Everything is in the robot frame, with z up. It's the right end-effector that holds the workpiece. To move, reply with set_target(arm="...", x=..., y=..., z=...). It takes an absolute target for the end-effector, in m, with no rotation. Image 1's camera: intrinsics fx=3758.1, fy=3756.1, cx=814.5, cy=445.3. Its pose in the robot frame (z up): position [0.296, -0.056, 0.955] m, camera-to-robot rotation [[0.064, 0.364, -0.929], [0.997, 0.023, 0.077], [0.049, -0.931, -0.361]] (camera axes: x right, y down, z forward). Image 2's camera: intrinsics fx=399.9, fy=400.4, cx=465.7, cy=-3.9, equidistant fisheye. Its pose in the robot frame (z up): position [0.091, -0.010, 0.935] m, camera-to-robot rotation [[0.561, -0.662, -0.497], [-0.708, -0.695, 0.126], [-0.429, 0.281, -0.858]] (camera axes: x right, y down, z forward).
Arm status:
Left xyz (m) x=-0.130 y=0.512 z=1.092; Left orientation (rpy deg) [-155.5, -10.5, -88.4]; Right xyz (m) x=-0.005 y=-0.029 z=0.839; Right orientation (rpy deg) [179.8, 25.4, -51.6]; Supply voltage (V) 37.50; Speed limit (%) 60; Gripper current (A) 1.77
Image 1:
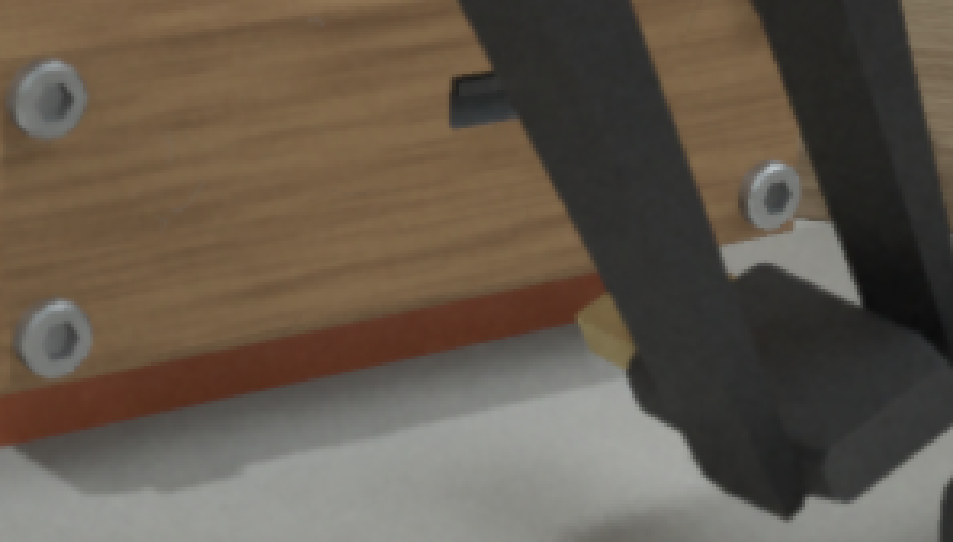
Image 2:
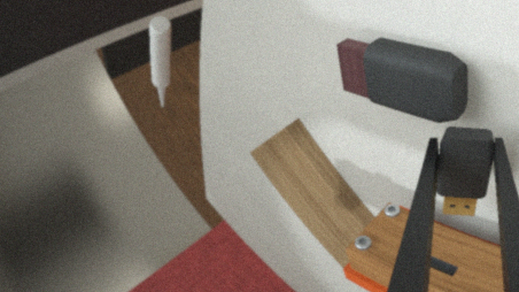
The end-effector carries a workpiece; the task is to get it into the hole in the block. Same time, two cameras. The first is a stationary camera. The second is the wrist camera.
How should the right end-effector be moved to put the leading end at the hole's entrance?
set_target(arm="right", x=-0.021, y=-0.041, z=0.853)
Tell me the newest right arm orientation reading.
[179.8, 25.4, -51.6]
